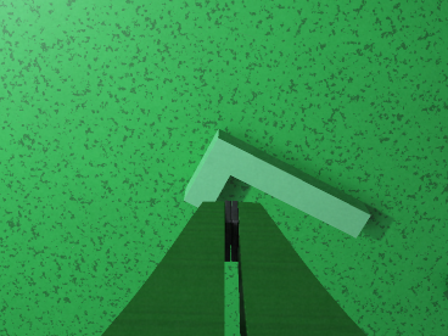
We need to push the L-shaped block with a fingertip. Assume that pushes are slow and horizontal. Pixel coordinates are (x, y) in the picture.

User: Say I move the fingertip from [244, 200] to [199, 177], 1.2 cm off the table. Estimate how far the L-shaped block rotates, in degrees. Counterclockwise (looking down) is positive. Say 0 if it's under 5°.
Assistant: -11
